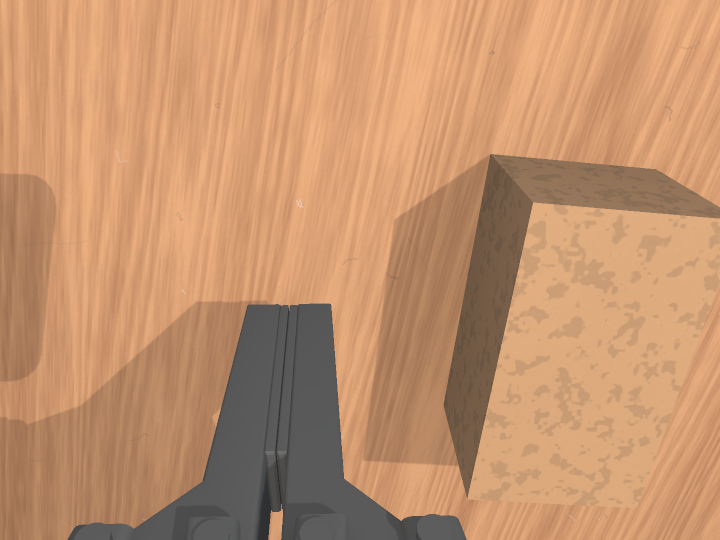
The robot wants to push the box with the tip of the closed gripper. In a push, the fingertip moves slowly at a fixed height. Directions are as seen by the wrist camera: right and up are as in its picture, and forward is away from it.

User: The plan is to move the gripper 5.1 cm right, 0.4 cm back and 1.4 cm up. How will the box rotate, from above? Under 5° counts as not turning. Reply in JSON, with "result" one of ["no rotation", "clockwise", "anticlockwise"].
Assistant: {"result": "clockwise"}
